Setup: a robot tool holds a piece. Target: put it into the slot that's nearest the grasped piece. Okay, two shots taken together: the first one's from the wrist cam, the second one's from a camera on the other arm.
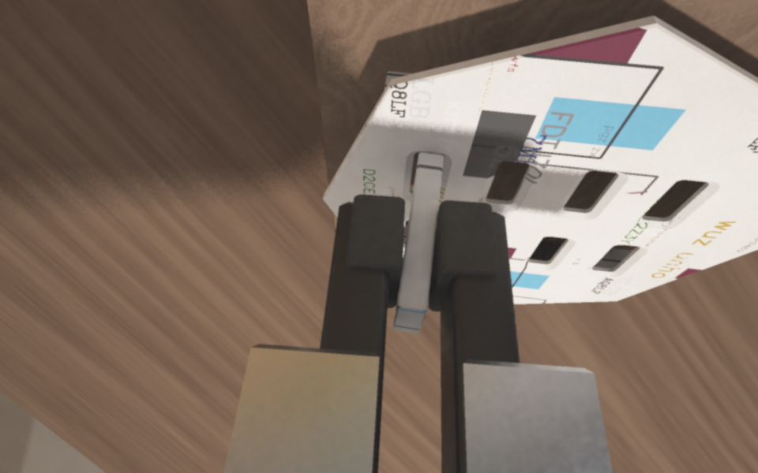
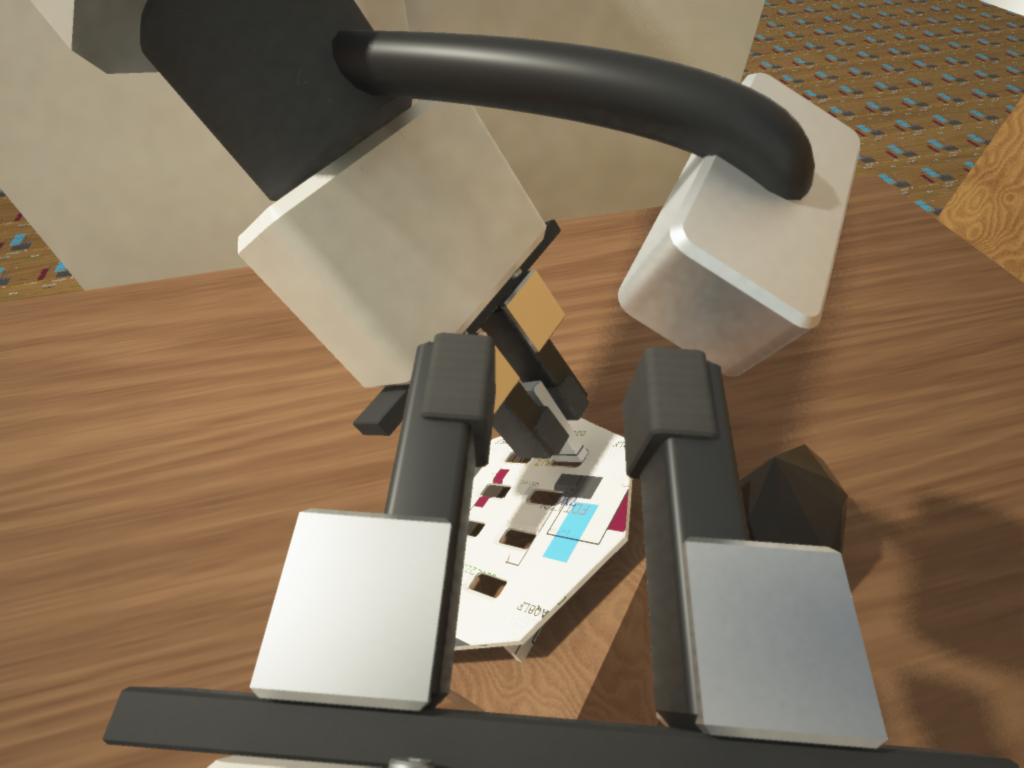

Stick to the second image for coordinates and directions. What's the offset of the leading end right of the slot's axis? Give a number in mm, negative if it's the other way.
1.8

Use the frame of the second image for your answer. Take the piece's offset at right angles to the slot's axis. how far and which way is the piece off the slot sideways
1.8 mm right

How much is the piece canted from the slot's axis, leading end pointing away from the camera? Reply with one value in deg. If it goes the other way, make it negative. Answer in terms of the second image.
-3.0

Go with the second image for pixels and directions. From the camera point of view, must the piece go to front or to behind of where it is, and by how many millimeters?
To behind, 2.7 mm

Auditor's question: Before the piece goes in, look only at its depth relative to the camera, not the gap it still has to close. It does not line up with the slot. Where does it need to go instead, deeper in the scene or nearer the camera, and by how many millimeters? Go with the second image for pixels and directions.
Deeper in the scene, 2.7 mm

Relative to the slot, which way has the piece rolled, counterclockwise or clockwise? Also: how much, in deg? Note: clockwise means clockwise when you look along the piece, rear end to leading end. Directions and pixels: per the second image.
clockwise, 0.5 deg
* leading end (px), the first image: (427,172)
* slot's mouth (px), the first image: (425,179)
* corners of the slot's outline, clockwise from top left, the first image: (414,155), (445,158), (436,200), (408,197)
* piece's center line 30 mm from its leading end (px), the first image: (413,285)
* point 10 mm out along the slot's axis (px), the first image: (422,212)
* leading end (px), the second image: (571,457)
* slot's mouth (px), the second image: (566,457)
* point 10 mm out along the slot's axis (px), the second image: (554,440)
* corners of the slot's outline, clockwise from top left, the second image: (555,450), (586,451), (577,465), (547,463)
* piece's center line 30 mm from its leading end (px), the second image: (534,402)
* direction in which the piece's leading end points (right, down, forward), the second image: [0.53, 0.77, 0.35]
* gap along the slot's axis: 0.5 mm
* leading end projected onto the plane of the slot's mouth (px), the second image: (572,458)
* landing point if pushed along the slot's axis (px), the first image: (428,171)
